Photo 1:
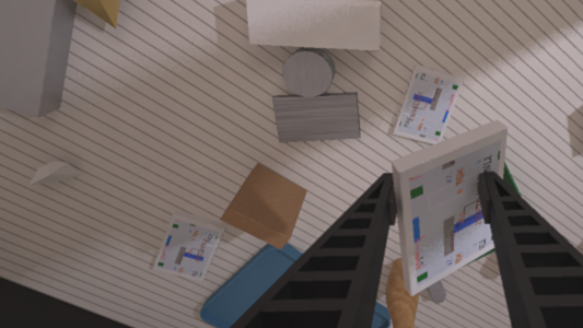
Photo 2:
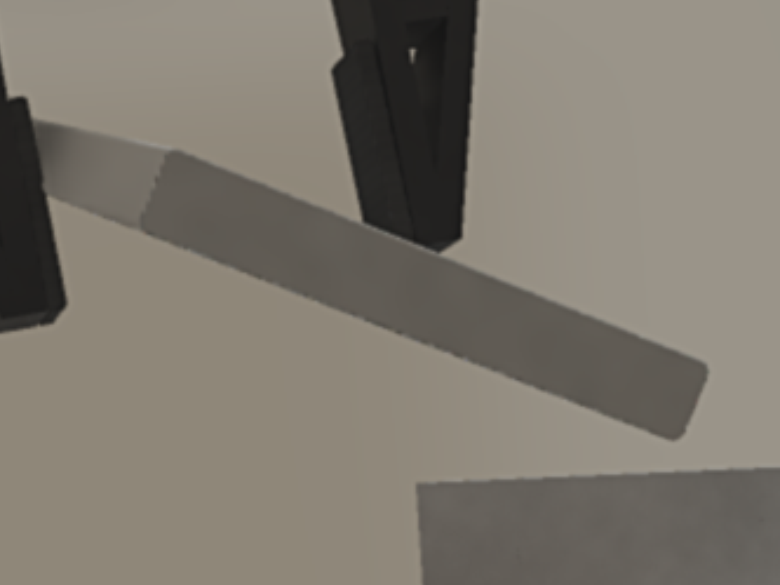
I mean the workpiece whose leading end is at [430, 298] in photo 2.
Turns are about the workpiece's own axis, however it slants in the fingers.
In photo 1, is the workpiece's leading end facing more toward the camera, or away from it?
away

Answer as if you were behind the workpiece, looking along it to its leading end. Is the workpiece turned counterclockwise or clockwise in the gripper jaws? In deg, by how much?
counterclockwise, 31 degrees
